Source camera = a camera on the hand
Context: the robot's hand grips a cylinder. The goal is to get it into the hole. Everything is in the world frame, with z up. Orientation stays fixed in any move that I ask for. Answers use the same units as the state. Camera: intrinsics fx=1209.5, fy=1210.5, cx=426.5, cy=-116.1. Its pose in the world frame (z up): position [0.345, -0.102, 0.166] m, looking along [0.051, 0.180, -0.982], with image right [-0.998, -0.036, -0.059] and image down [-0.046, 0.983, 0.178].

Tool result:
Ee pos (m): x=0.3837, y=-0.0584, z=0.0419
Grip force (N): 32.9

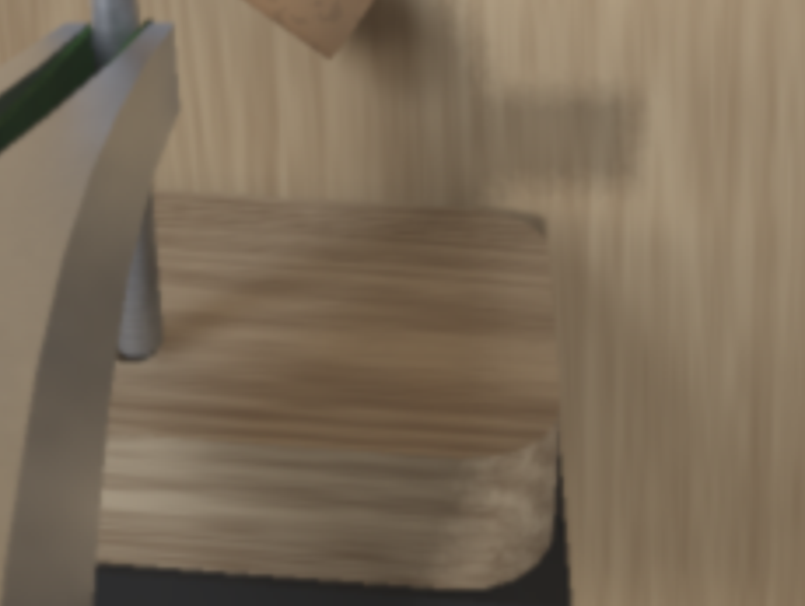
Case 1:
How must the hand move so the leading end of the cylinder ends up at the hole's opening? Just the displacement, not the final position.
x=0.0009, y=0.0003, z=-0.0001
